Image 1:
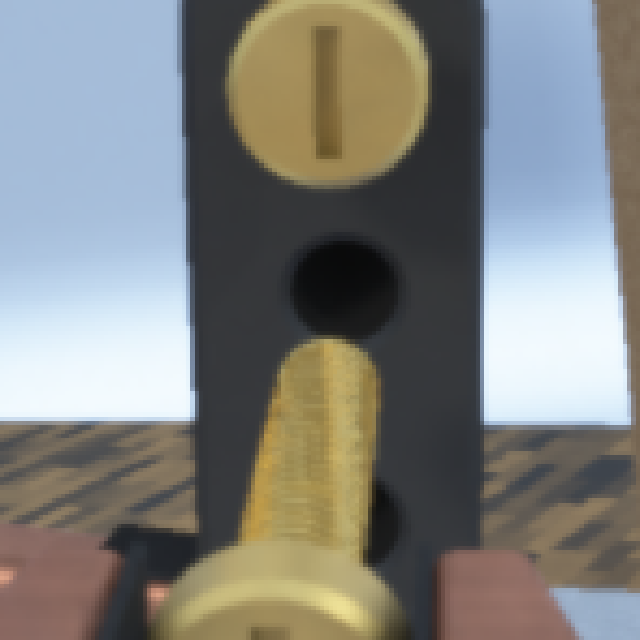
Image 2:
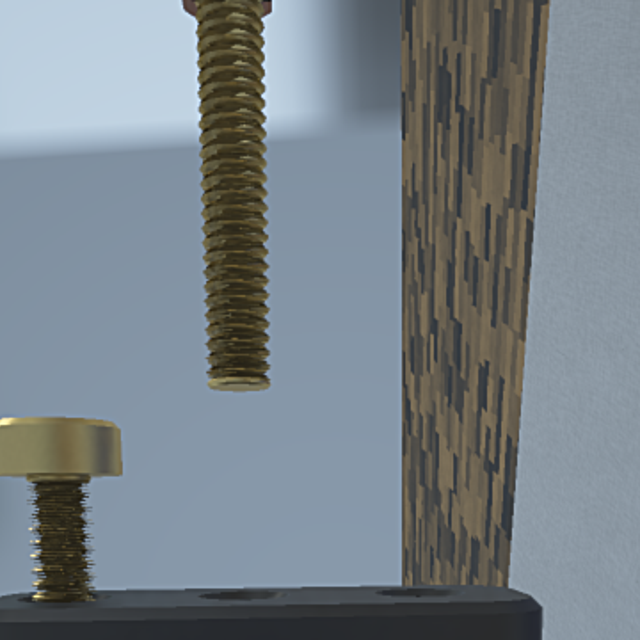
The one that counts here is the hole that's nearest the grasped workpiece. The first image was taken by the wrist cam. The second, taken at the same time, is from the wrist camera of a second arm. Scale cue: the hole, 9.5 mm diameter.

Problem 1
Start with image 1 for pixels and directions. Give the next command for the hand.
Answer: It's lined up and straight, so slide it straight in.
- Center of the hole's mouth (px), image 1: (343, 294)
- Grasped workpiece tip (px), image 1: (328, 385)
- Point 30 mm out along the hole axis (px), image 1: (325, 405)
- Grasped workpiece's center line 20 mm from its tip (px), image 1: (312, 477)
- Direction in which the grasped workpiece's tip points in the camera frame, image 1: [-0.01, -0.29, 0.96]
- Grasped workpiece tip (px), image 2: (239, 388)
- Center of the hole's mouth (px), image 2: (244, 595)
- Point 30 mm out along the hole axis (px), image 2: (238, 347)
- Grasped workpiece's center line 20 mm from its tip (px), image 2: (234, 214)
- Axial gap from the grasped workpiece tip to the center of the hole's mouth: 25.2 mm
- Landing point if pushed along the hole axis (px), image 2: (244, 595)
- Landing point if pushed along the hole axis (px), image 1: (343, 294)
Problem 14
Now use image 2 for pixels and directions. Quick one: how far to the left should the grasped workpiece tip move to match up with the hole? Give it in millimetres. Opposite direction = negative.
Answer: 0.0
